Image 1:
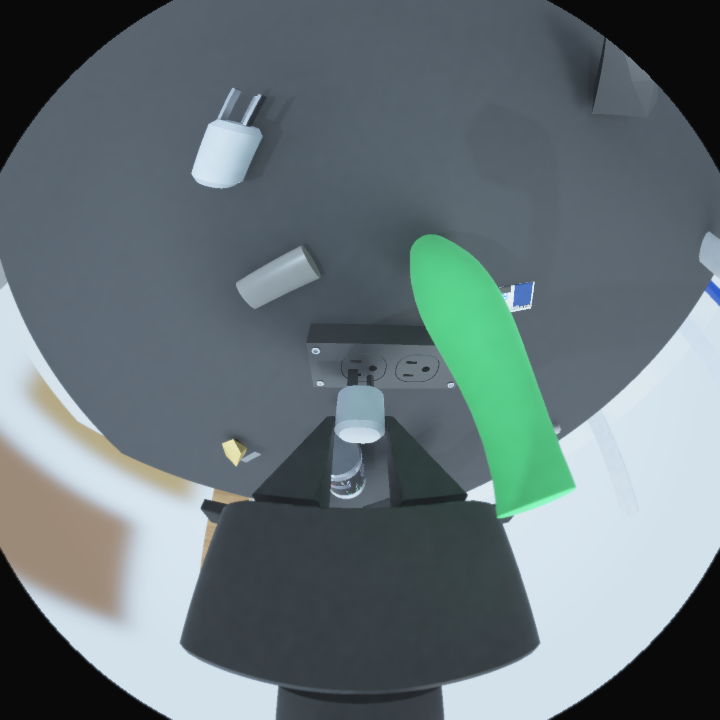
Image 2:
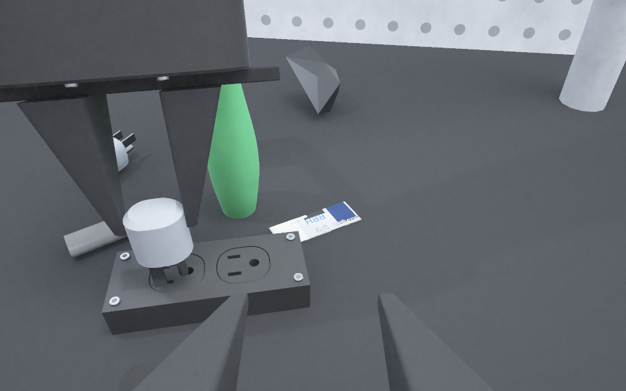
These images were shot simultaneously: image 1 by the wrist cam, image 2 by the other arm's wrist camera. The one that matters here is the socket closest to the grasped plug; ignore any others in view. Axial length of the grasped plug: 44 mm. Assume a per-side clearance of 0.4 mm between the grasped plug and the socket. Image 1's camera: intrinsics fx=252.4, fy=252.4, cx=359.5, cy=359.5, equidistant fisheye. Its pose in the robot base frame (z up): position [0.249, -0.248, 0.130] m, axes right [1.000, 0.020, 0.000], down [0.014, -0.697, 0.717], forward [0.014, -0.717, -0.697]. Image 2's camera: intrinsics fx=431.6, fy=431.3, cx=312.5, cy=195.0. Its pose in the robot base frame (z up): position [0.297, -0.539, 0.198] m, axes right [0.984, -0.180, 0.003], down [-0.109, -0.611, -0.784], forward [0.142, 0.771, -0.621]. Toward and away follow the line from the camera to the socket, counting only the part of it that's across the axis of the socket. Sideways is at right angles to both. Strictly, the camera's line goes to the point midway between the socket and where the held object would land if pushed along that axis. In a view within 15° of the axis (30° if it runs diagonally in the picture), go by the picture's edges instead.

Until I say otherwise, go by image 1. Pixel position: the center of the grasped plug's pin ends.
[361, 376]
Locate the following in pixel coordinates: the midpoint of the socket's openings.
[363, 368]
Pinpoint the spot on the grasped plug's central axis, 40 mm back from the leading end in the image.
[359, 428]
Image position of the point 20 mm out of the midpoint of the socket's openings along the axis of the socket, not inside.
[363, 393]
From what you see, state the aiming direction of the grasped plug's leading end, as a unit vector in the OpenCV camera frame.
[0.02, -0.68, 0.73]
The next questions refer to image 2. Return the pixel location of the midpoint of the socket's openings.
[177, 272]
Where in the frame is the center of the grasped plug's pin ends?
[172, 275]
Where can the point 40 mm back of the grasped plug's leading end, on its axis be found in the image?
[154, 216]
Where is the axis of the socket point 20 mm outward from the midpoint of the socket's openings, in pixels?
[169, 246]
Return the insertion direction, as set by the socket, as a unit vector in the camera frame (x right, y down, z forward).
[0.00, 0.78, 0.62]
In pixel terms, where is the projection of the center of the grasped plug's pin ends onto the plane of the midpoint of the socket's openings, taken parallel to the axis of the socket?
[174, 279]
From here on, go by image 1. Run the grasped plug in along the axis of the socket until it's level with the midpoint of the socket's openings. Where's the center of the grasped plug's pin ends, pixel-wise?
[361, 373]
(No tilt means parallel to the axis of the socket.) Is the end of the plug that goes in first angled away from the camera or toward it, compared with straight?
away
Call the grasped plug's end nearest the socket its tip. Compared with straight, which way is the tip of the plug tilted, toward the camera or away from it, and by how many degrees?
Away from the camera, 2.7°
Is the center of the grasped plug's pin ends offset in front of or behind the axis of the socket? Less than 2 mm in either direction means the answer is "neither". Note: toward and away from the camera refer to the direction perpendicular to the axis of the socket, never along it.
behind
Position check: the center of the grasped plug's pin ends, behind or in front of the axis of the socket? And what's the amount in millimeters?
behind, 5 mm
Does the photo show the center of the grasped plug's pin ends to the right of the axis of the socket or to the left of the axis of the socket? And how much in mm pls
left, 2 mm
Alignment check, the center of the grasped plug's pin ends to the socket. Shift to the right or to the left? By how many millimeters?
right, 2 mm
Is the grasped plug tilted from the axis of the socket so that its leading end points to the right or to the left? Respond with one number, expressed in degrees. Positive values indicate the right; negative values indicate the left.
1.3
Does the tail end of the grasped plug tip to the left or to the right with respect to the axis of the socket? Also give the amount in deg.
left, 1.3°
